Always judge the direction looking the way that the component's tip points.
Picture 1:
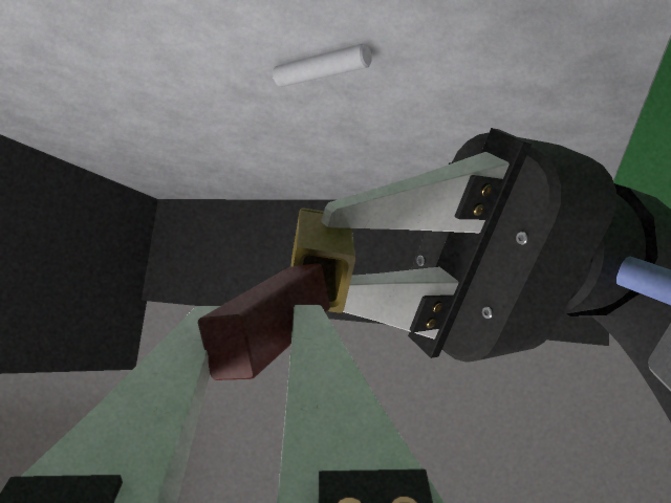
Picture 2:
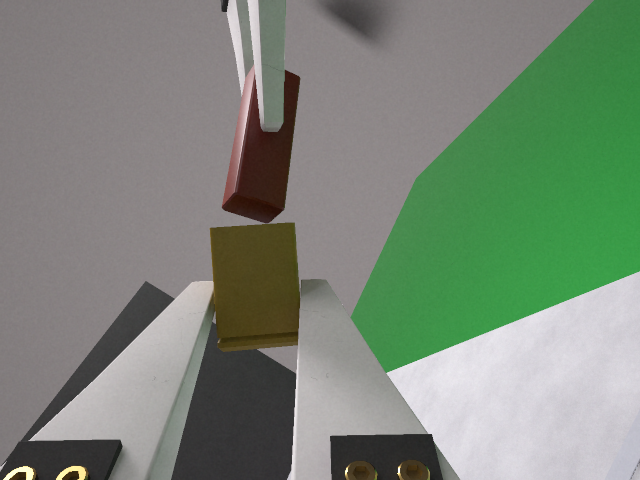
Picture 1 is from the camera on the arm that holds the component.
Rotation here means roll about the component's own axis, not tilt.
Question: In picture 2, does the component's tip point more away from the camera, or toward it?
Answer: toward

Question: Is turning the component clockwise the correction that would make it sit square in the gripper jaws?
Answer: yes

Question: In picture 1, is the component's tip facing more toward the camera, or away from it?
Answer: away

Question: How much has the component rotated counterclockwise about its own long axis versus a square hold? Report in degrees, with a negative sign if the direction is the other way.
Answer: 11.4
